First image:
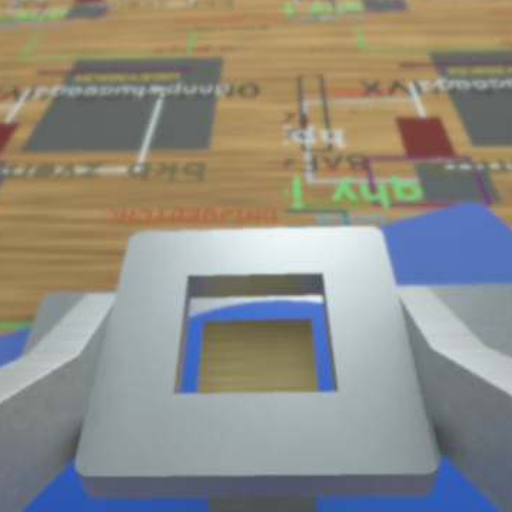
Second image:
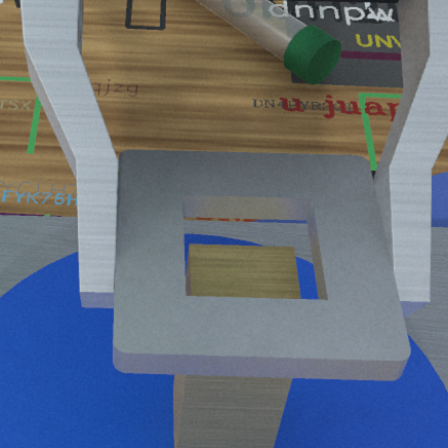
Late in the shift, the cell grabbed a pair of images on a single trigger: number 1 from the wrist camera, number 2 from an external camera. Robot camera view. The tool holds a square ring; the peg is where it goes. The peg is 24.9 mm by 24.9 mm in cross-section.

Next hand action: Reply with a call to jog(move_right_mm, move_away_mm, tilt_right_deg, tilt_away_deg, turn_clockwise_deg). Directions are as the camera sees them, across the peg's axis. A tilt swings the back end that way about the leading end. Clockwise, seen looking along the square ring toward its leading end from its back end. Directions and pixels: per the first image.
jog(0.0, 0.9, 0, 0, 0)
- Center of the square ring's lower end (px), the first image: (256, 351)
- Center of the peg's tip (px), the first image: (257, 364)
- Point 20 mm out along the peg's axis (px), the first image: (254, 300)
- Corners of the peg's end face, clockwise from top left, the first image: (203, 320), (311, 318), (321, 416), (194, 418)
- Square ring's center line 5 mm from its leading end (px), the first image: (255, 335)
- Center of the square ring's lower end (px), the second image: (247, 266)
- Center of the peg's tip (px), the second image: (245, 286)
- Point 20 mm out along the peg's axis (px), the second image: (256, 226)
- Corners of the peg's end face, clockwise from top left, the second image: (189, 243), (294, 246), (305, 331), (192, 328)
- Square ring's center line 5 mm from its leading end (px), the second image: (250, 252)
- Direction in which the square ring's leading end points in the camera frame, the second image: [0.00, 0.67, 0.75]
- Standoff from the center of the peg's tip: 5.7 mm
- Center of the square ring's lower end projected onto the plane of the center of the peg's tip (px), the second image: (244, 282)
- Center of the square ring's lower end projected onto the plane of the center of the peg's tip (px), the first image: (257, 368)
